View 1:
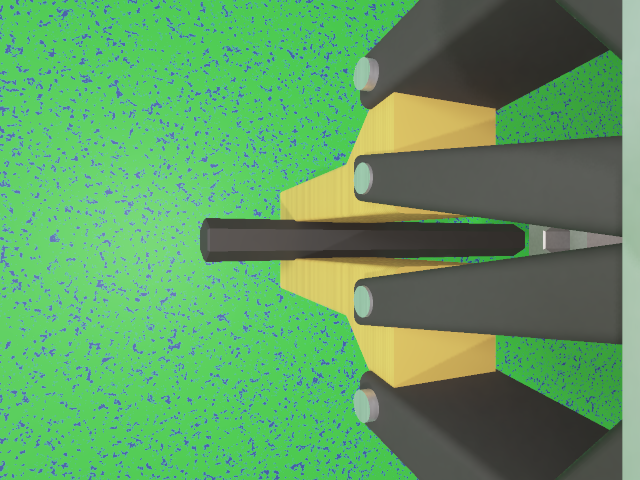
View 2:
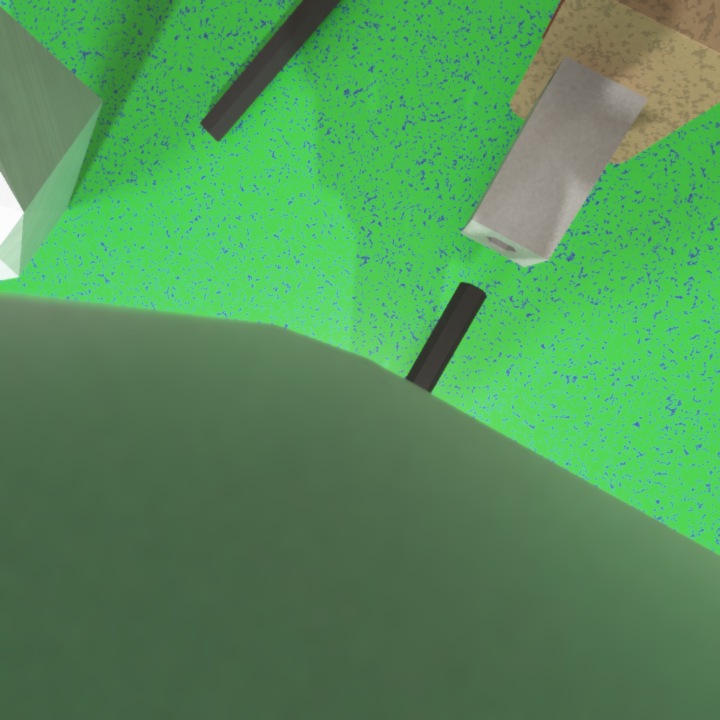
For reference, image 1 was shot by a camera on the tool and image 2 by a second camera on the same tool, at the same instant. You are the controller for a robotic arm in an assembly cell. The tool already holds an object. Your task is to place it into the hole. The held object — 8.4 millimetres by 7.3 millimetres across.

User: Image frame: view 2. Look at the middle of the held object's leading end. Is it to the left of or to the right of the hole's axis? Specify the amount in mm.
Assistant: Left, 0.2 mm
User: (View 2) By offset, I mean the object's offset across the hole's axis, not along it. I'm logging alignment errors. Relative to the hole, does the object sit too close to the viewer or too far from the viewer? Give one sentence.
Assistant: It sits too far from the viewer.
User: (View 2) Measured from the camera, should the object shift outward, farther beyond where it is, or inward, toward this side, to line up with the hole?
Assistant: Inward
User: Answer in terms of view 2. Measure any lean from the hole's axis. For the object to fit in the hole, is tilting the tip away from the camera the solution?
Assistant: No
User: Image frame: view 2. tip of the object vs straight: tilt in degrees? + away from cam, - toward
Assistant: +6.0°
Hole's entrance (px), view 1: (555, 240)
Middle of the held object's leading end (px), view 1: (514, 239)
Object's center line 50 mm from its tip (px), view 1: (351, 239)
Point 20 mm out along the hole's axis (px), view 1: (496, 240)
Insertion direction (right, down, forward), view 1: [0.94, 0.00, 0.34]
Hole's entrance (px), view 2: (500, 245)
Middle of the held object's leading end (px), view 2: (474, 288)
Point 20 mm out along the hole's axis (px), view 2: (461, 311)
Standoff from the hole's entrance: 12.8 mm
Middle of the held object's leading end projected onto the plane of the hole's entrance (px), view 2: (499, 245)
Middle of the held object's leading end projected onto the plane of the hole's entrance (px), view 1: (552, 239)
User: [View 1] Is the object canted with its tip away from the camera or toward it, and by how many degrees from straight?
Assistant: Tip away from the camera, 6.0°
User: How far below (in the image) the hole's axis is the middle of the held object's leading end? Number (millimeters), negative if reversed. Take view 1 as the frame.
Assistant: 0.0
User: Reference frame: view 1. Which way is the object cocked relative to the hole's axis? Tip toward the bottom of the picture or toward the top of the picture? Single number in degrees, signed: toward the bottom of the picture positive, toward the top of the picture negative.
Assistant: 0.1
